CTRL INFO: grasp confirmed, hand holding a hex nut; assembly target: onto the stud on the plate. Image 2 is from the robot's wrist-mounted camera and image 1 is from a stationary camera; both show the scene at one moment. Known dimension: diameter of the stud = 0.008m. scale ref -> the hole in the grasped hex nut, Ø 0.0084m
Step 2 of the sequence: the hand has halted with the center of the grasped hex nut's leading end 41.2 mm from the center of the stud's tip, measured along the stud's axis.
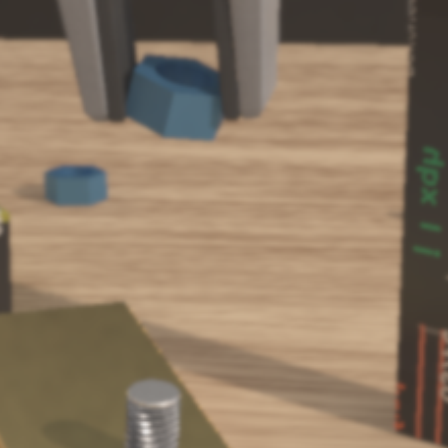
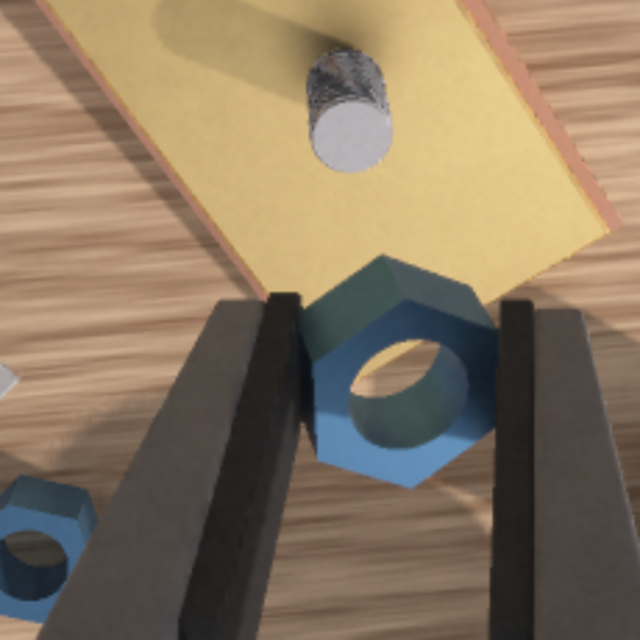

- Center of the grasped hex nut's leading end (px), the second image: [383, 344]
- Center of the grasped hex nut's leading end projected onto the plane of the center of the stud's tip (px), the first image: [159, 383]
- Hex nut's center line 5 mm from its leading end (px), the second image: [402, 381]
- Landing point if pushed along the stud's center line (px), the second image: [354, 109]
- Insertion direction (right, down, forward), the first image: [-0.03, 0.88, 0.48]
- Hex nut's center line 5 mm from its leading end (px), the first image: [181, 87]
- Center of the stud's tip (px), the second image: [351, 137]
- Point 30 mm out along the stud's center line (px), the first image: [163, 202]
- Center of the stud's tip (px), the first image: [153, 391]
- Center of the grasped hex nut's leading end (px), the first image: [173, 120]
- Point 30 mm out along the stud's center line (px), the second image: [371, 300]
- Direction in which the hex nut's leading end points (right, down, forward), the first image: [-0.21, 0.84, 0.50]
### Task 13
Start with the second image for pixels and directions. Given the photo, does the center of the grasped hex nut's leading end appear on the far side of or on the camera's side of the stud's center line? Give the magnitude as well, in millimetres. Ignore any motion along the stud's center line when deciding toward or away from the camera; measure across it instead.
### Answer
3 mm to the camera's side
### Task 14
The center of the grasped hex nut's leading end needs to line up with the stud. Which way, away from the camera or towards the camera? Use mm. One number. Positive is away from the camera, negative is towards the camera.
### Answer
+3
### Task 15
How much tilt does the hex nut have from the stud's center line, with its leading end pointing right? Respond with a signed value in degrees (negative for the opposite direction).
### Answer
-10
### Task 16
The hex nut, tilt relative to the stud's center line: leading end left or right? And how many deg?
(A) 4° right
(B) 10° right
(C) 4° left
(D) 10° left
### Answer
D
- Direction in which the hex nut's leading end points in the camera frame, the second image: [-0.31, -0.31, 0.90]
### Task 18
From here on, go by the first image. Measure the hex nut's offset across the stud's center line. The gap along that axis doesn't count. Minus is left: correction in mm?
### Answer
-1 mm
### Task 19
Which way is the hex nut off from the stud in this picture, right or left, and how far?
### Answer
Right, 1 mm
